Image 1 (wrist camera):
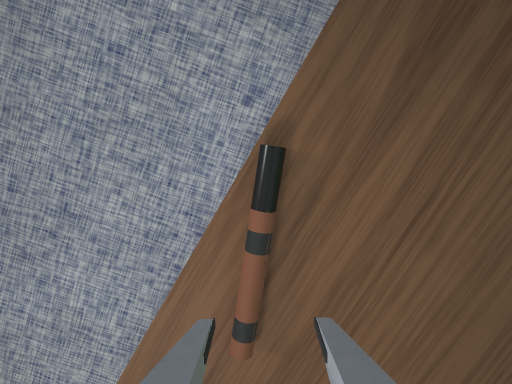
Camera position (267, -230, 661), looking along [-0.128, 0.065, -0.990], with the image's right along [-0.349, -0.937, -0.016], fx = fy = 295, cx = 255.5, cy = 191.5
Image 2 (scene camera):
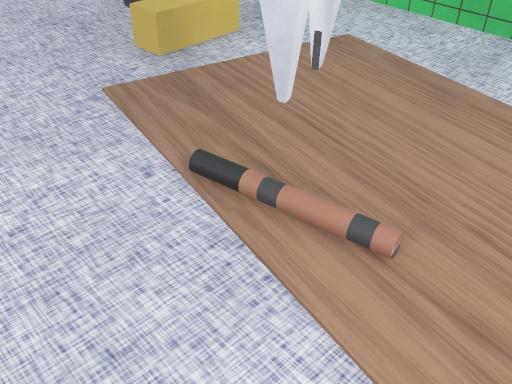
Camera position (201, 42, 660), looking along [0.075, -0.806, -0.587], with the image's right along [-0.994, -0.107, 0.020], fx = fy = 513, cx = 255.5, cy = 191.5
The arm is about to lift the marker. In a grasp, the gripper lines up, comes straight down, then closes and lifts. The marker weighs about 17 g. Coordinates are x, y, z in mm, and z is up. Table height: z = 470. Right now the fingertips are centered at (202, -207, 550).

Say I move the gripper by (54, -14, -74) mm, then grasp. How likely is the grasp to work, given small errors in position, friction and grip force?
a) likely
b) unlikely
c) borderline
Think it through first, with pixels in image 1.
Open fingertips: (222, 172) and (286, 170)
Their height above the table: 7 mm
Way in: clear.
The fingers overlap it by 10 mm from their tips.
Width at the pads: 16 mm
Once gripped, the pads press on it about 5° from head-on.
Weight: about 17 g
Center of mass: (256, 253), 54 mm horizontally from the middle of where it's gripped
The pads can hold that.
Answer: a

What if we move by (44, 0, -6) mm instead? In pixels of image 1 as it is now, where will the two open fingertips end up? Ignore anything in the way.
(178, 220) and (276, 218)

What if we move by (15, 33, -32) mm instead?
(154, 281) and (231, 279)

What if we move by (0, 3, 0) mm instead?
(208, 325) and (306, 323)
